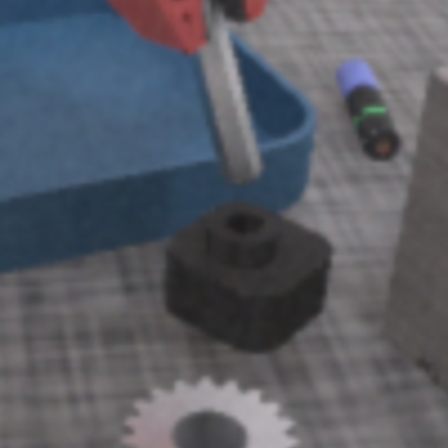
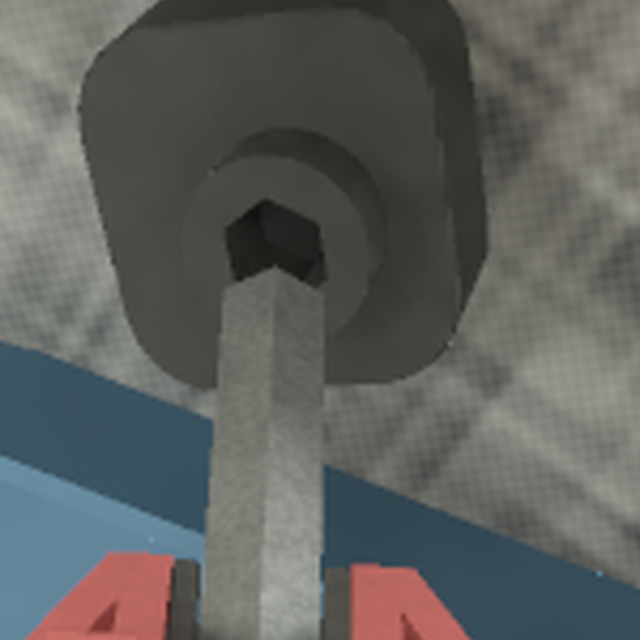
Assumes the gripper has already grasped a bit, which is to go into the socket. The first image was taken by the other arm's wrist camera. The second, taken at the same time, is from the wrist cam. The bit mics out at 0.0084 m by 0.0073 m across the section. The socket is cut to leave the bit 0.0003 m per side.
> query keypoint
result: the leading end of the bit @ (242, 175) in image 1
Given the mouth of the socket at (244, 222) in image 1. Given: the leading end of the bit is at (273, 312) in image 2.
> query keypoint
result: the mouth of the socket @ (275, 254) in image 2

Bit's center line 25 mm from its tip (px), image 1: (214, 67)
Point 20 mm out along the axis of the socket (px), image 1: (253, 140)
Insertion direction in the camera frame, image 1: [-0.14, 0.83, 0.53]
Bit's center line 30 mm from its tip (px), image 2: (260, 603)
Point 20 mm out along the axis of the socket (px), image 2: (205, 359)
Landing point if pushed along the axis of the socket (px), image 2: (316, 244)
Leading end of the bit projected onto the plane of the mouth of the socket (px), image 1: (237, 230)
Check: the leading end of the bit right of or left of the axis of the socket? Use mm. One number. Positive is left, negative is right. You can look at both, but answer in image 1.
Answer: 1.4
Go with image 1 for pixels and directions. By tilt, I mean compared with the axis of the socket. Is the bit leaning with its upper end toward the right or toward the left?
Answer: Its upper end is leaning toward the left.
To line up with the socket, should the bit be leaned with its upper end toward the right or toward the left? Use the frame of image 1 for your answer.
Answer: Its upper end should be leaned toward the right.
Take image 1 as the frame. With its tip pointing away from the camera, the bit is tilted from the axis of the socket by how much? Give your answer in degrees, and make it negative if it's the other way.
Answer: 1
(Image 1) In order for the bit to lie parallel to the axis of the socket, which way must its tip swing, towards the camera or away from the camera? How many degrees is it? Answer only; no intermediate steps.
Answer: Towards, 1°
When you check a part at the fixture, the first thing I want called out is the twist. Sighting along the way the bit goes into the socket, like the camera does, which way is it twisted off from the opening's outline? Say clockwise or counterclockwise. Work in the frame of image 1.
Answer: clockwise
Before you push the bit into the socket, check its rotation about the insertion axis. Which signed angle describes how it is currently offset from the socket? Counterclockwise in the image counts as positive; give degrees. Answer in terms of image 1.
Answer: -15°
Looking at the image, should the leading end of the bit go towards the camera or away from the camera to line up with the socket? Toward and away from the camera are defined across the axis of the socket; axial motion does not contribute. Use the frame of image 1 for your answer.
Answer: Away
